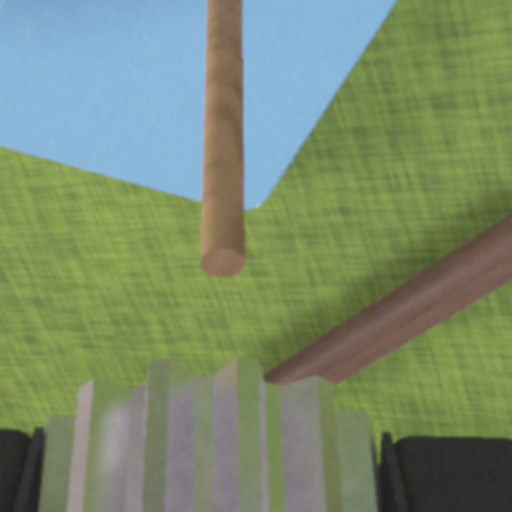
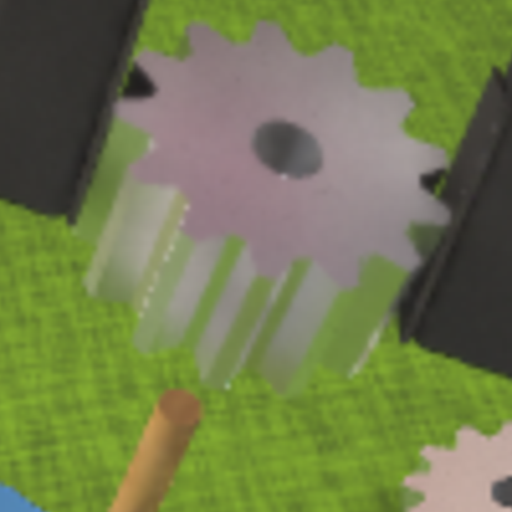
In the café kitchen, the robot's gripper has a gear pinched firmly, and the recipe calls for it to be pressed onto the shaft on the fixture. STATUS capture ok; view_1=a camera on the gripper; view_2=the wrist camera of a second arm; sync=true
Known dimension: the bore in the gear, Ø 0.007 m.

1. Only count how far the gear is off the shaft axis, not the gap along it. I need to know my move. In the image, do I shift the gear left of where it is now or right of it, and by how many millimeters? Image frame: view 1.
Right of it, 1.1 mm

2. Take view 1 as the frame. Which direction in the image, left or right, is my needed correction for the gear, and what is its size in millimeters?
Right, 1.1 mm

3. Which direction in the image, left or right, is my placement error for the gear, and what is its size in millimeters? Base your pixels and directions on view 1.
Left, 1.1 mm
